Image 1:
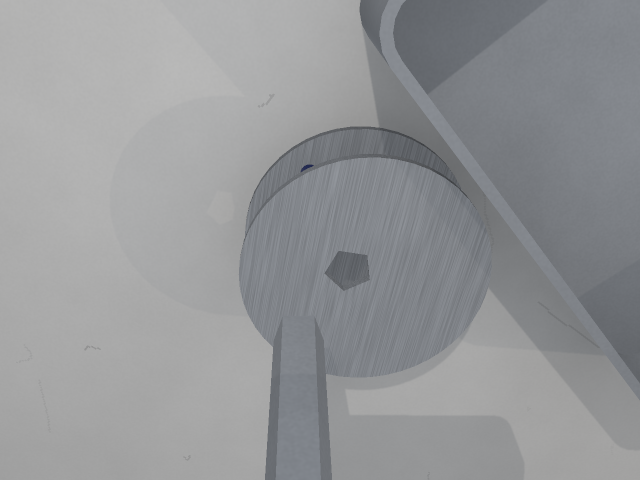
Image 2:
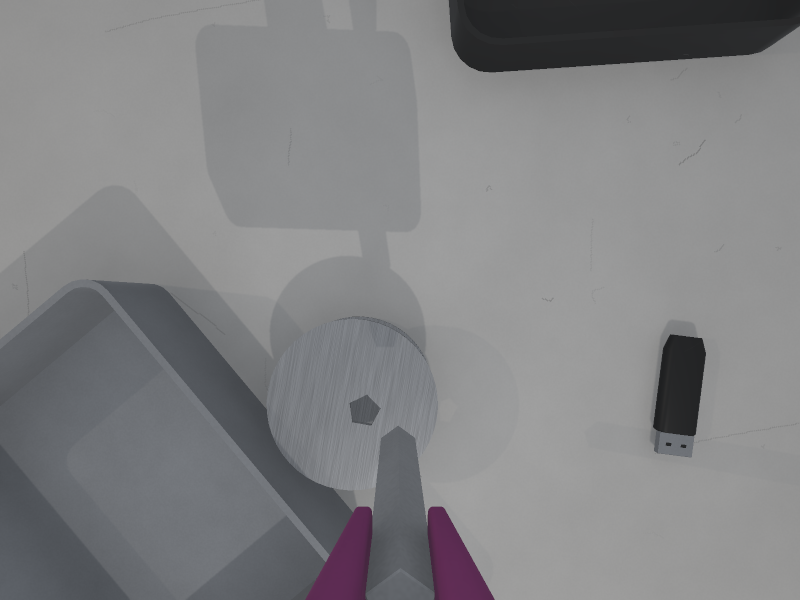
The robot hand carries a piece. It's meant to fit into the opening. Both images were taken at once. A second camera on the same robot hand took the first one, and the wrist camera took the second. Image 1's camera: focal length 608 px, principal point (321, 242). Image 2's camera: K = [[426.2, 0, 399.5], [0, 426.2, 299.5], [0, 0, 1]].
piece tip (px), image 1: (298, 333)
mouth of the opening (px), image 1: (348, 270)
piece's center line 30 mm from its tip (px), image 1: (298, 445)
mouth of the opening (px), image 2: (364, 410)
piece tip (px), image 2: (398, 443)
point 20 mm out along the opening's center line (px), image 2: (358, 427)
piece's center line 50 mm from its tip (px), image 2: (399, 537)
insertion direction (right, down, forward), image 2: [0.00, 0.00, 1.00]
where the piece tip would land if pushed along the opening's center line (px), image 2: (398, 416)
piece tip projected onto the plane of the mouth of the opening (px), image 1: (297, 263)
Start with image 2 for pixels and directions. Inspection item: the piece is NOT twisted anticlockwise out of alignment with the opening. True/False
False
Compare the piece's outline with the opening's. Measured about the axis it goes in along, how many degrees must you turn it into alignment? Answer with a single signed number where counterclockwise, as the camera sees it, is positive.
-10.1 degrees
